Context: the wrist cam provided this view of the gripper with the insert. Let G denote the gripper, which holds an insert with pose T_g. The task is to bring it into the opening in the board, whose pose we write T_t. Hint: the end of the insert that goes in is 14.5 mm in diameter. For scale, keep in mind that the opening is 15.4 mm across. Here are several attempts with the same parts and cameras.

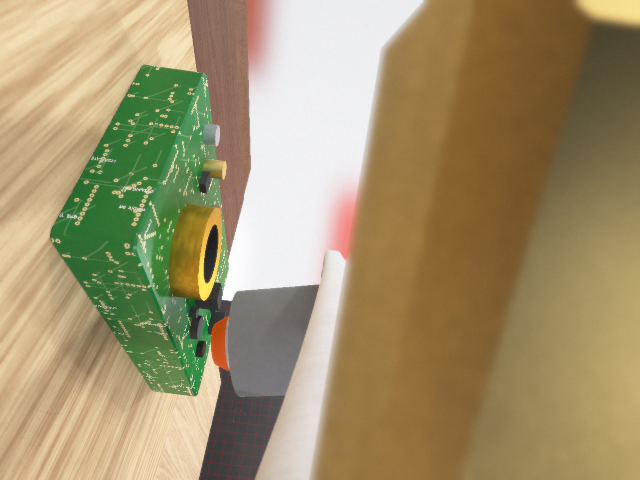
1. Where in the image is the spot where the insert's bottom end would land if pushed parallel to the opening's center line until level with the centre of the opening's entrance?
(196, 341)

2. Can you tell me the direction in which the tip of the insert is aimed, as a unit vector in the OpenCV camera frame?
[-1.00, 0.06, 0.04]

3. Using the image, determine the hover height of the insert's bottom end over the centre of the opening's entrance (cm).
0.52 cm

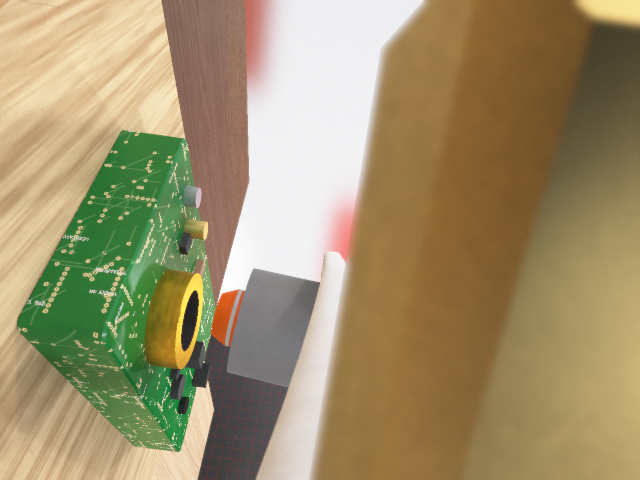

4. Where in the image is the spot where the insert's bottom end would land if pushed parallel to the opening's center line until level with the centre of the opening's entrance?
(188, 309)

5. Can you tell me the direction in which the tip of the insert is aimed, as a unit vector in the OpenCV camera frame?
[-0.97, -0.23, -0.05]

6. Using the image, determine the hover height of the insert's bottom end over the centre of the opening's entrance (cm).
0.73 cm

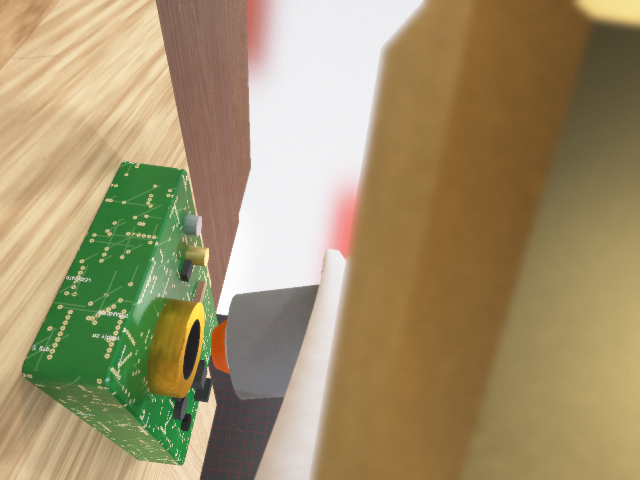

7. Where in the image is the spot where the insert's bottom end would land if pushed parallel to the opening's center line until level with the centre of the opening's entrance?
(190, 344)

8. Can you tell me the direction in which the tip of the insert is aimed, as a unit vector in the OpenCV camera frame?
[-0.99, 0.10, 0.06]

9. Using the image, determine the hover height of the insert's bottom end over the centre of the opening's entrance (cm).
0.69 cm

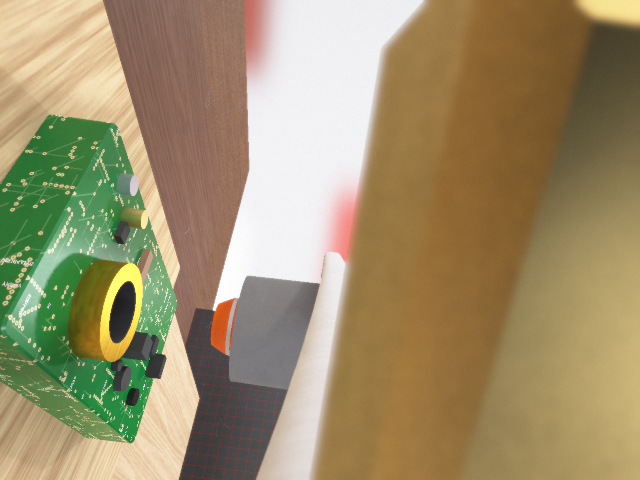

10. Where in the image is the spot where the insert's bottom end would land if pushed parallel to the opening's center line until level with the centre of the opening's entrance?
(123, 311)

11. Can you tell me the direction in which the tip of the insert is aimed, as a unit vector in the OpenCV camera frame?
[-0.99, -0.13, -0.02]

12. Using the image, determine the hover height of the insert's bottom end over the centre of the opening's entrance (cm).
2.36 cm

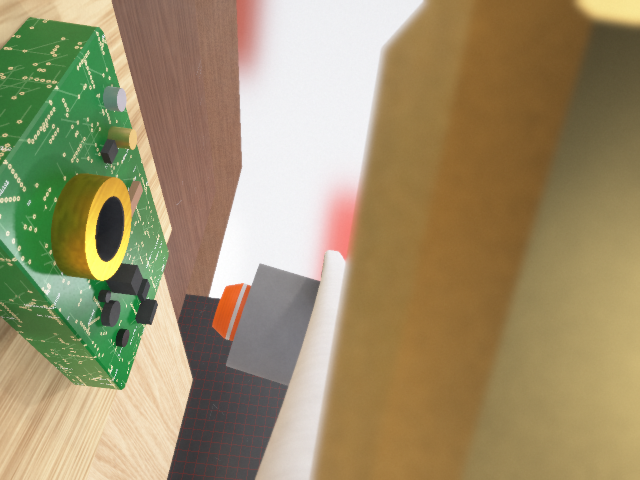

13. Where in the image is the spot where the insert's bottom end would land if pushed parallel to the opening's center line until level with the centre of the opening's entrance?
(109, 292)

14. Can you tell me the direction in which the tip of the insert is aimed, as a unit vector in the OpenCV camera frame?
[-0.95, -0.31, -0.09]

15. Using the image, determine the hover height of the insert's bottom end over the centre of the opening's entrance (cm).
2.75 cm

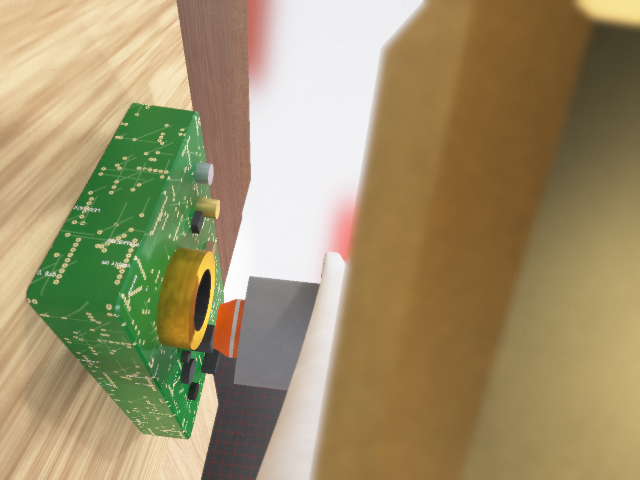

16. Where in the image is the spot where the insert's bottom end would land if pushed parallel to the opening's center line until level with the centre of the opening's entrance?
(198, 323)

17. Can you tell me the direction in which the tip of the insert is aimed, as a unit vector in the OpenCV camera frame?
[-0.98, -0.14, -0.11]

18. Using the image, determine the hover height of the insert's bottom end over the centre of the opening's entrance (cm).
0.46 cm

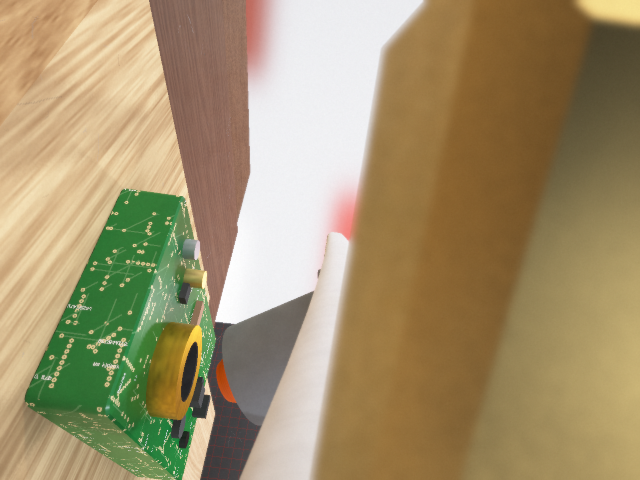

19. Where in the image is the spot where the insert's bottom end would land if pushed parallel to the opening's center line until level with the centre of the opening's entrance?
(187, 376)

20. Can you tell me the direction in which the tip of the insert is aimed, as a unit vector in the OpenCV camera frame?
[-0.92, 0.38, 0.13]

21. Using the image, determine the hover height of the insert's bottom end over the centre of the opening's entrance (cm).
1.05 cm
